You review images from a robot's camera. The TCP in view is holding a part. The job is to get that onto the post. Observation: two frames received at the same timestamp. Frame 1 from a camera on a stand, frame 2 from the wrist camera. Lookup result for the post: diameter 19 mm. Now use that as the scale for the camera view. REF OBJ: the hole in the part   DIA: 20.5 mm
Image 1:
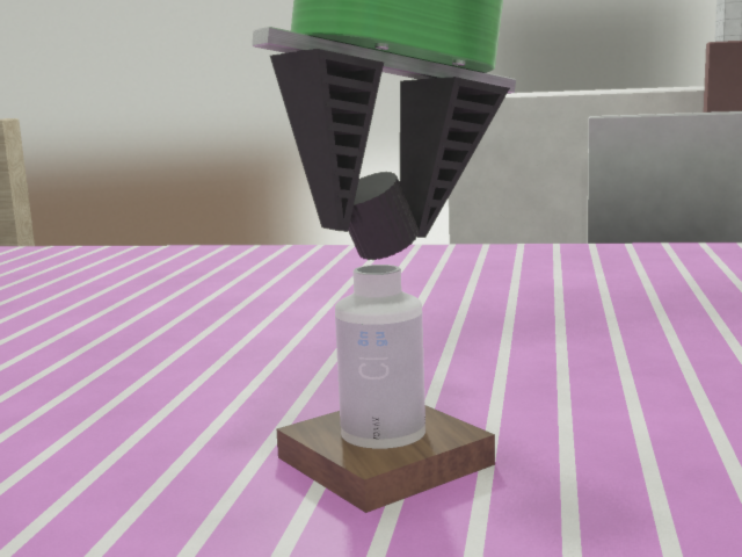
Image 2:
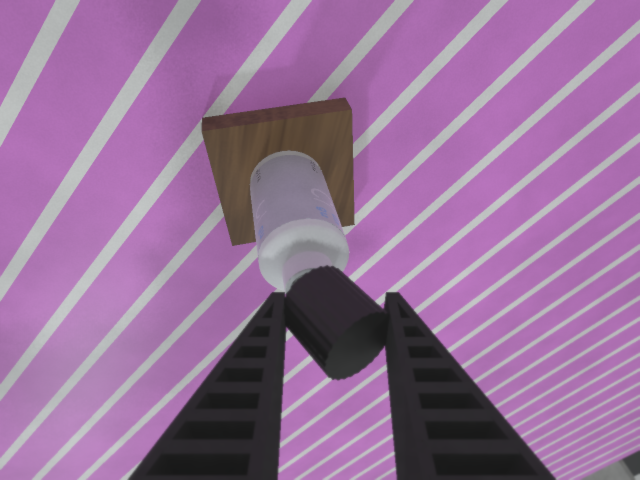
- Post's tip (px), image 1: (376, 269)
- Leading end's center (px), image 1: (388, 242)
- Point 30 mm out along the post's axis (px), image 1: (373, 193)
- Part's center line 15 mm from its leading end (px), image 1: (374, 209)
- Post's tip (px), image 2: (311, 287)
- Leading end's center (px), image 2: (313, 297)
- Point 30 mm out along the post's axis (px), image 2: (327, 358)
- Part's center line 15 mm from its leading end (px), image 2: (341, 326)
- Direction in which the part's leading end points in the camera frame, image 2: [-0.58, -0.50, 0.65]
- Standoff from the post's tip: 11.6 mm
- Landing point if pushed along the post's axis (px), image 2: (307, 273)
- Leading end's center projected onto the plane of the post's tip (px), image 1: (389, 271)
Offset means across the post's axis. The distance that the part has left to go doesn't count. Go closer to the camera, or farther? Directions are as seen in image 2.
Farther.
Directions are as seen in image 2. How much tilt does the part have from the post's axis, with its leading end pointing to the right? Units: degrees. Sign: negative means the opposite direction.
-25
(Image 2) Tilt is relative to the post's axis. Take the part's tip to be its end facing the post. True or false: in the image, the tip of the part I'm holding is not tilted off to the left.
False
